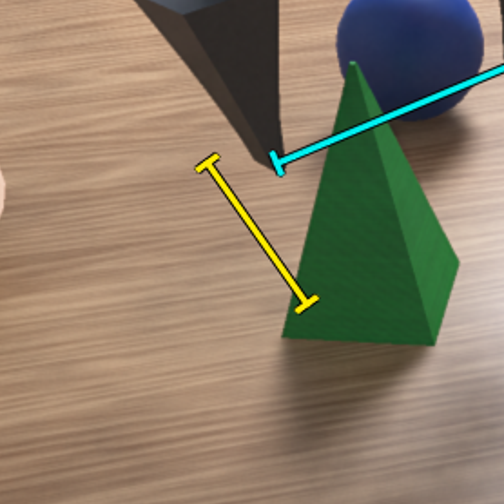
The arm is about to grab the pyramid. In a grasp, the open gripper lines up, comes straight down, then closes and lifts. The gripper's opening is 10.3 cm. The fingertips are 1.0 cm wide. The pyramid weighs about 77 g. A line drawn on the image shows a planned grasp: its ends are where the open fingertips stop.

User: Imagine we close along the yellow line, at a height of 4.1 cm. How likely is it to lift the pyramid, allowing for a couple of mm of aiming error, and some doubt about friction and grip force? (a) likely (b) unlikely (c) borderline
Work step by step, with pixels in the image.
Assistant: Open fingertips: [207, 162] and [306, 304]
Way in: clear.
Between the pads: nothing. They close 1.4 cm to the side of it.
Answer: b
